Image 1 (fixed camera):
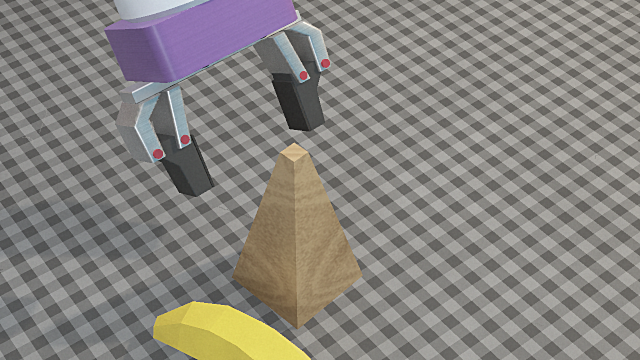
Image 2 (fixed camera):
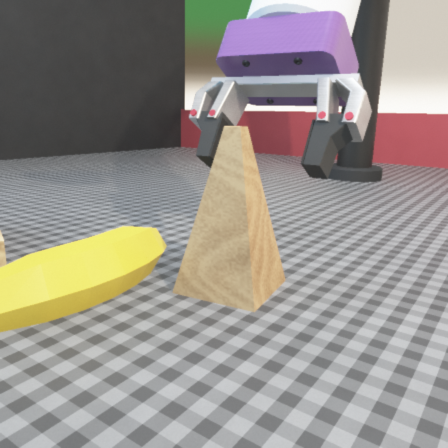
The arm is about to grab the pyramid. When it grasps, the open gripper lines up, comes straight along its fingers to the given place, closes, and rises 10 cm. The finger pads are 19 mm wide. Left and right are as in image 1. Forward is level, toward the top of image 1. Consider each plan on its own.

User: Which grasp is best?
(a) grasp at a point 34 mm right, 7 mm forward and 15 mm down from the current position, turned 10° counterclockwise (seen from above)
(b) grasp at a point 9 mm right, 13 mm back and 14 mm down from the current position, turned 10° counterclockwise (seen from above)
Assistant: (b)

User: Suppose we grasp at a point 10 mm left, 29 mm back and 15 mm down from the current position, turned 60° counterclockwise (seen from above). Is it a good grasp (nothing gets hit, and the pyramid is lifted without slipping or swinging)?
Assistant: No.

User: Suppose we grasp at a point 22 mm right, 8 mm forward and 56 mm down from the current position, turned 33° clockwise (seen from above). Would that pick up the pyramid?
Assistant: No.

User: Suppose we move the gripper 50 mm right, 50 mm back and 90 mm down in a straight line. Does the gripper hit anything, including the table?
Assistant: Yes.

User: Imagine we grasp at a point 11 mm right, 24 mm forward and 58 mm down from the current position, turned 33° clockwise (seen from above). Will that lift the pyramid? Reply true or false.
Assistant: false

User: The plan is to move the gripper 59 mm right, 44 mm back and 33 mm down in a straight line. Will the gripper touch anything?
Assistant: Yes.
